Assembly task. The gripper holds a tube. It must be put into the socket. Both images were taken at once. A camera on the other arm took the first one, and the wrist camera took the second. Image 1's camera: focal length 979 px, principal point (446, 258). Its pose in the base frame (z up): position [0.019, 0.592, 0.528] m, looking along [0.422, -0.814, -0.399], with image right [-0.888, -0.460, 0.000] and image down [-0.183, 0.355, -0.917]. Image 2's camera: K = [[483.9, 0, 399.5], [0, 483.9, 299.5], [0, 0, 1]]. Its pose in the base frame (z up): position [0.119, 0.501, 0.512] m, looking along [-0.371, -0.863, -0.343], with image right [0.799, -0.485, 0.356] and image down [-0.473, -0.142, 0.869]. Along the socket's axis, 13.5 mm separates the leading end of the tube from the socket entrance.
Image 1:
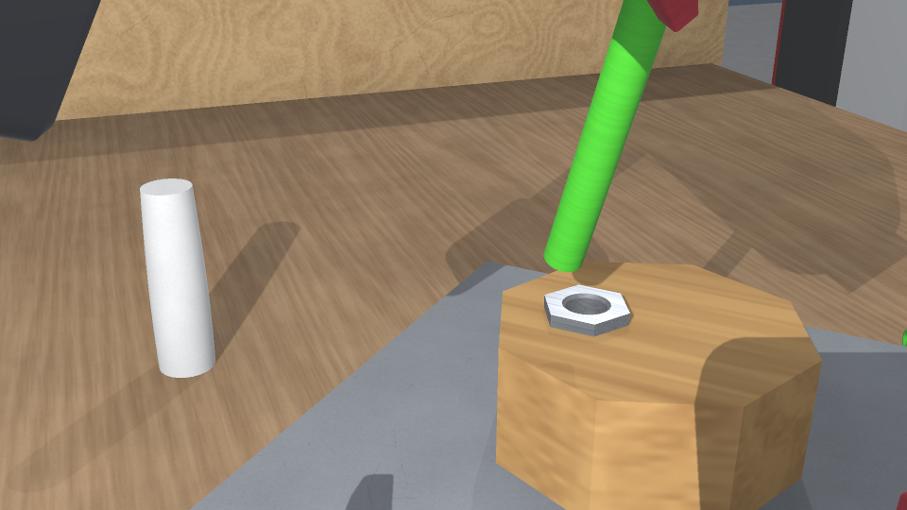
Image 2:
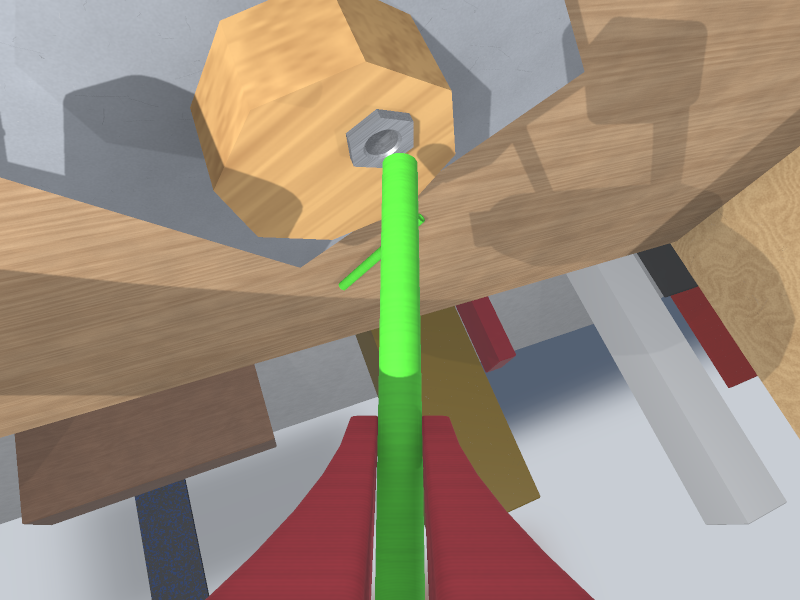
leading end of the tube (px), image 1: (563, 258)
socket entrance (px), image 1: (586, 303)
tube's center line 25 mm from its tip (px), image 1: (592, 171)
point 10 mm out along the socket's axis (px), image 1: (588, 265)
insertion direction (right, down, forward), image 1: [0.00, 0.92, 0.40]
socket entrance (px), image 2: (382, 144)
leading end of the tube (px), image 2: (400, 164)
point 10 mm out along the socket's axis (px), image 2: (395, 172)
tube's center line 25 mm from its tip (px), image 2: (400, 250)
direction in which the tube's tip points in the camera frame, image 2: [0.00, -0.92, 0.39]
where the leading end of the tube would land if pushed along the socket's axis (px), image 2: (382, 125)
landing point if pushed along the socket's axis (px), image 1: (560, 311)

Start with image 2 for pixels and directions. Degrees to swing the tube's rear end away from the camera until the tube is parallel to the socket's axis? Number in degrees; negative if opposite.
7

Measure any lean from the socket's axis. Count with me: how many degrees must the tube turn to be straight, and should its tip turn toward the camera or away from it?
7 degrees, toward the camera.

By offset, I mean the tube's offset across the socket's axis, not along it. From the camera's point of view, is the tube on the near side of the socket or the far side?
The near side.

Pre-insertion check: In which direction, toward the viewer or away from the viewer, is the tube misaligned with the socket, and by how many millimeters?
Toward the viewer, 7 mm

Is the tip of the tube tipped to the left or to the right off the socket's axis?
right

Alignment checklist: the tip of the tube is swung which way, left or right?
right
